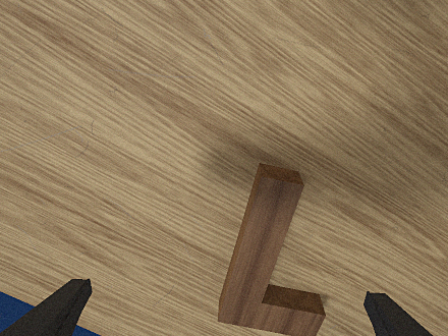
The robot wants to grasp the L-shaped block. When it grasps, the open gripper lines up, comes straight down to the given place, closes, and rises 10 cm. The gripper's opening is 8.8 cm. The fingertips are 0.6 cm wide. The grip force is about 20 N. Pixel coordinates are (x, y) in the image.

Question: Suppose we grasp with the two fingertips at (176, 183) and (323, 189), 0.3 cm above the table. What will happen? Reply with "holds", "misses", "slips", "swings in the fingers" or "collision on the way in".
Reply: holds
